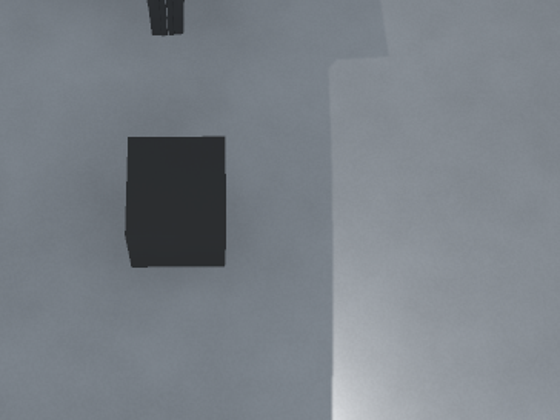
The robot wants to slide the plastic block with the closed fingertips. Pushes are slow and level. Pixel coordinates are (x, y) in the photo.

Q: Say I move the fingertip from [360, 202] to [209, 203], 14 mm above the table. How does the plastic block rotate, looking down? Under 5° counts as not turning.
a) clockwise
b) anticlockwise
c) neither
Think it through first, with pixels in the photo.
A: In the photo, it goes mostly left.
The center of mass is at [177, 203].
The push's line passes through the center of mass.
Pushing left, through the center of mass, slides it with almost no turn.
Answer: c
